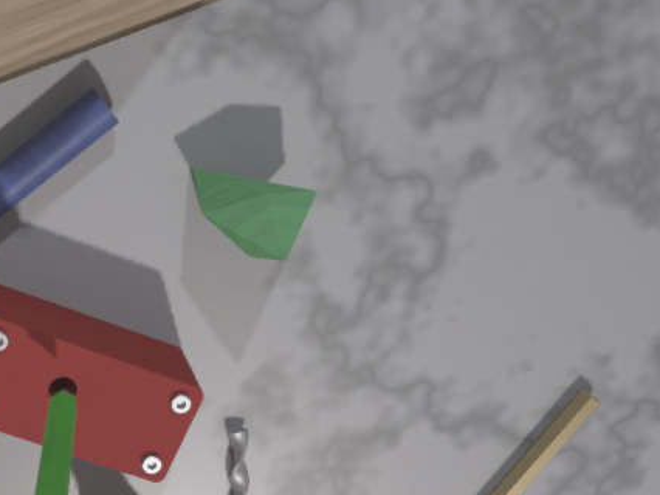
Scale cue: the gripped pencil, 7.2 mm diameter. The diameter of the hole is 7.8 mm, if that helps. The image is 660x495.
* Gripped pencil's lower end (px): [65, 389]
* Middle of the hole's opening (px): [62, 390]
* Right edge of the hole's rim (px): [77, 388]
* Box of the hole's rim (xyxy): [48, 376, 77, 403]
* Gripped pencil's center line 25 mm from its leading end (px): [59, 430]
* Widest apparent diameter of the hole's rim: 29 px
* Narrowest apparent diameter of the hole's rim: 26 px
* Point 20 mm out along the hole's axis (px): [67, 422]
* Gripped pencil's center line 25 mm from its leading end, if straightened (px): [72, 431]
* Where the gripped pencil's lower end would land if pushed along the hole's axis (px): [63, 377]

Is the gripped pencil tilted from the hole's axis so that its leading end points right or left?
Right

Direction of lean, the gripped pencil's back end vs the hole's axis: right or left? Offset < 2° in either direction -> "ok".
Left

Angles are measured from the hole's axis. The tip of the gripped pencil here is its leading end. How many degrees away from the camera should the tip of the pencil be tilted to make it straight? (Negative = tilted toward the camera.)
-2°

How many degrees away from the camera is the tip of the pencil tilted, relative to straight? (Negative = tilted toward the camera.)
2°

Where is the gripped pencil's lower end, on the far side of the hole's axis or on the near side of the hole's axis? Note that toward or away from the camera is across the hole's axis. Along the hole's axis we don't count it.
Near side

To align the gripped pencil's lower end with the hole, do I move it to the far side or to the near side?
Far side
